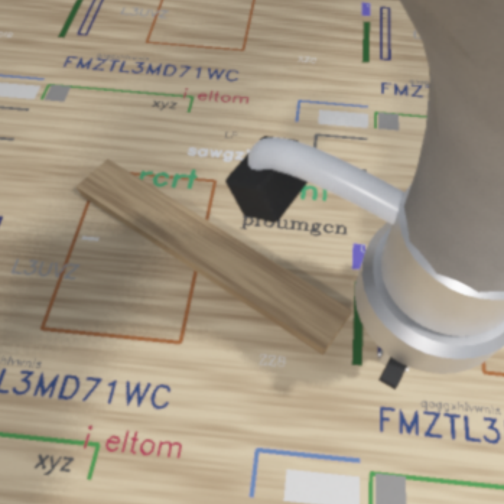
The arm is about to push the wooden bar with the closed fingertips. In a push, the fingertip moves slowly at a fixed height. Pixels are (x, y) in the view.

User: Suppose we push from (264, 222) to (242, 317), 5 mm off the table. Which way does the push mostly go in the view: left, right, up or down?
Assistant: down

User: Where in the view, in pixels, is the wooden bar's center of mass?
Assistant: (206, 248)

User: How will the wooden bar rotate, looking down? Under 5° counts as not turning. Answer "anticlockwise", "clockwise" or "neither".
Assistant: clockwise
